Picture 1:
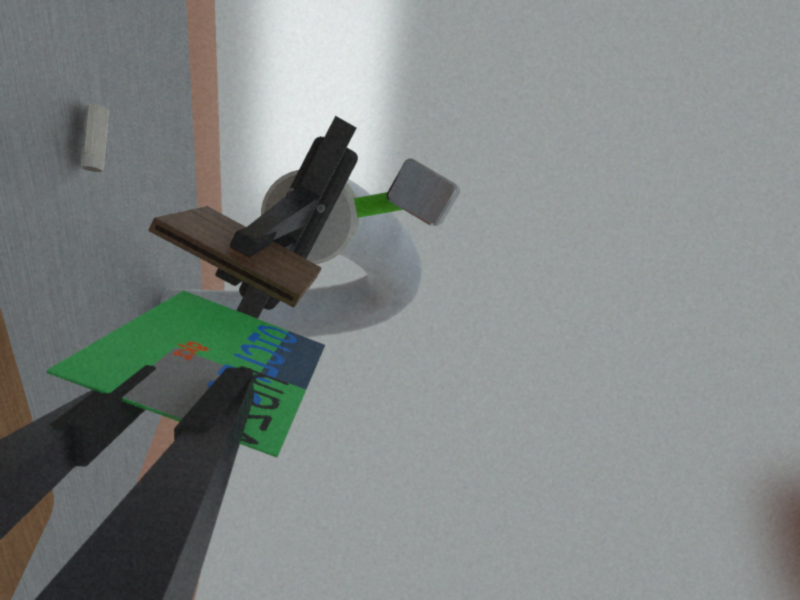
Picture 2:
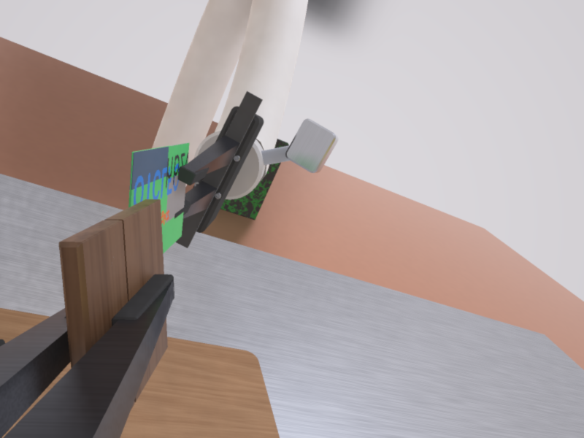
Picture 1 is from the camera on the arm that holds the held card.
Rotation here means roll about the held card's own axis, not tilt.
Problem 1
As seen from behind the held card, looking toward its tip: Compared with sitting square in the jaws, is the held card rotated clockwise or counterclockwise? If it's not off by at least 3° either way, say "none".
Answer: Clockwise
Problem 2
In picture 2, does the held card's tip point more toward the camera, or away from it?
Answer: Toward
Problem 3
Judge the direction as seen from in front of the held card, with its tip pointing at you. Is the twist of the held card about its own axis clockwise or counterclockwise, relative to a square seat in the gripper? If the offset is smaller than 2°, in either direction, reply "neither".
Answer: Counterclockwise
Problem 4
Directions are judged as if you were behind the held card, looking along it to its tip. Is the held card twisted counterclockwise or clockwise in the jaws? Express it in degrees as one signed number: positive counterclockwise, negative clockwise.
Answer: -20
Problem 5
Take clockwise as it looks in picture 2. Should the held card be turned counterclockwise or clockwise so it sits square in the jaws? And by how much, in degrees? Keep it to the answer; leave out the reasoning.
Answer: Clockwise, 20°
